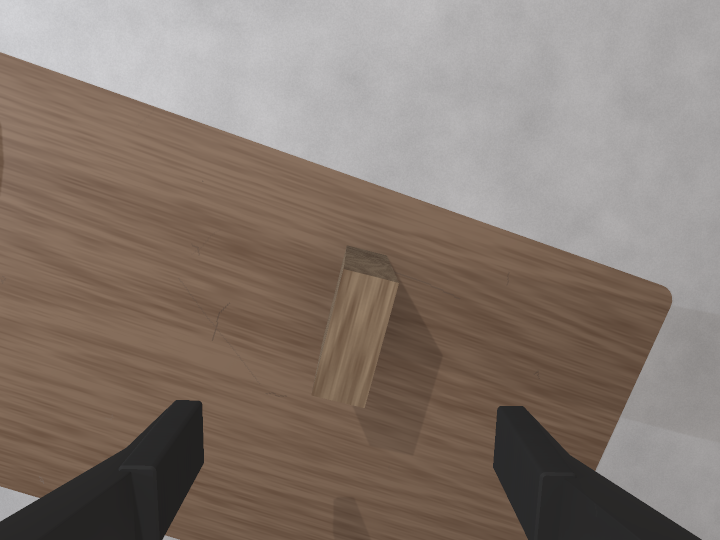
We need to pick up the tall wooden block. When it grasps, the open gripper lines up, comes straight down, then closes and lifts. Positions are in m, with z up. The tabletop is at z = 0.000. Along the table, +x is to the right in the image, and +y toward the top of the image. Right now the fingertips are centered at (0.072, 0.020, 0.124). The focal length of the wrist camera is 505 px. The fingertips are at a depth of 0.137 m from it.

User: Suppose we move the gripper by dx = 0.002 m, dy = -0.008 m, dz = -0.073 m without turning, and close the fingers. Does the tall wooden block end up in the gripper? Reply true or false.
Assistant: true

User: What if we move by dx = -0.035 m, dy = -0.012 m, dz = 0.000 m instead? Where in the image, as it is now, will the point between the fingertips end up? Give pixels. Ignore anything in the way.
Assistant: (221, 477)

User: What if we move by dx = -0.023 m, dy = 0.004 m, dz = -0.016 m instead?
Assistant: (275, 395)

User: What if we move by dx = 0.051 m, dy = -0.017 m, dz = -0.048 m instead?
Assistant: (487, 414)

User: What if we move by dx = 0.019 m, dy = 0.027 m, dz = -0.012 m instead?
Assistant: (416, 326)
